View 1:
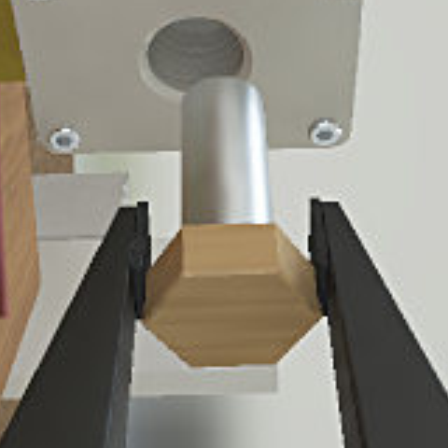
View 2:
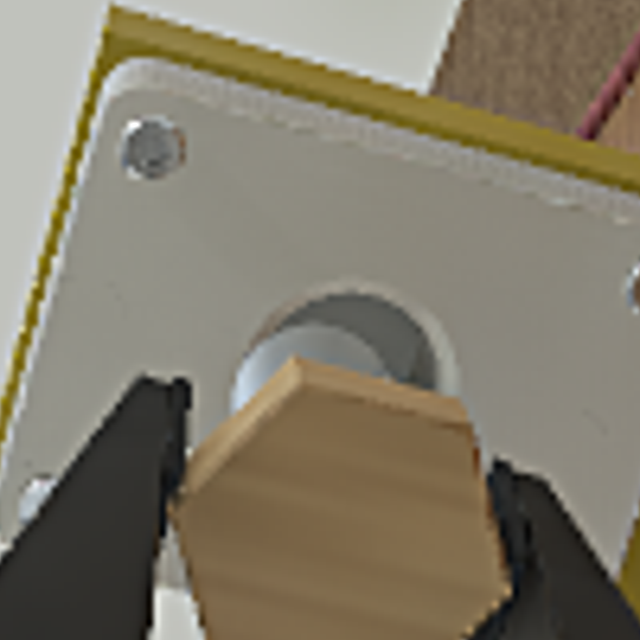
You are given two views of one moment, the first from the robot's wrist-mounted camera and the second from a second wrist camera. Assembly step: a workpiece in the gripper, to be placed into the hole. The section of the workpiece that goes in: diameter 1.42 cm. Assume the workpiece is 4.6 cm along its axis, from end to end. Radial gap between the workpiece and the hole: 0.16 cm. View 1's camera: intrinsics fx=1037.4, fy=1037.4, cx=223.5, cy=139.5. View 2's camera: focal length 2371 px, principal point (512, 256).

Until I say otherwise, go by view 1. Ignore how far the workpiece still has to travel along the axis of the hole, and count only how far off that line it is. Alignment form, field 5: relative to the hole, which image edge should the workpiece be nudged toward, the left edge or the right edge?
Left edge

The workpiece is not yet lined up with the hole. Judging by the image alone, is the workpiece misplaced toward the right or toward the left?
Toward the right

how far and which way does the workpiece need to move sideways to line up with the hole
4.6 mm left
